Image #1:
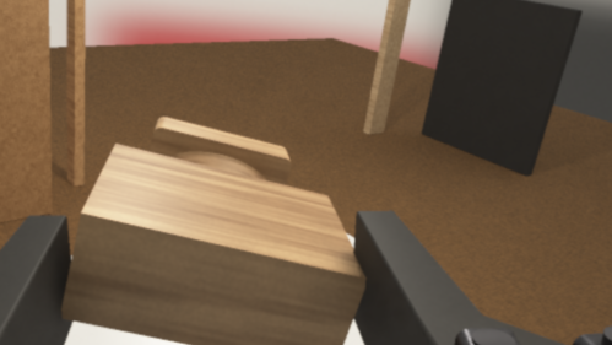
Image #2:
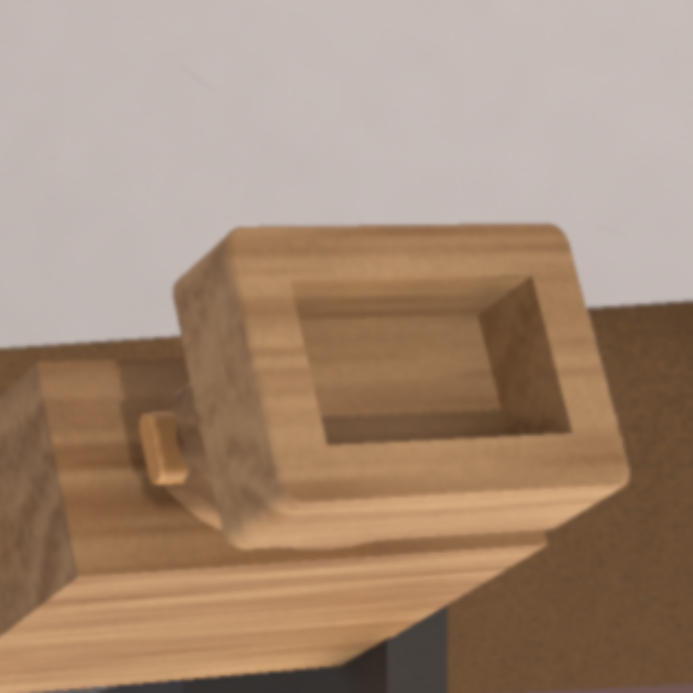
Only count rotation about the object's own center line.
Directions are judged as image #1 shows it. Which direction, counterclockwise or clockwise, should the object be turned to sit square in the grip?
Counterclockwise

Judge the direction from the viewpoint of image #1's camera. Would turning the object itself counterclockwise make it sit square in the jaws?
Yes

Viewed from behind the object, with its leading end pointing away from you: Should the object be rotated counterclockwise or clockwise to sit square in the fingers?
Counterclockwise
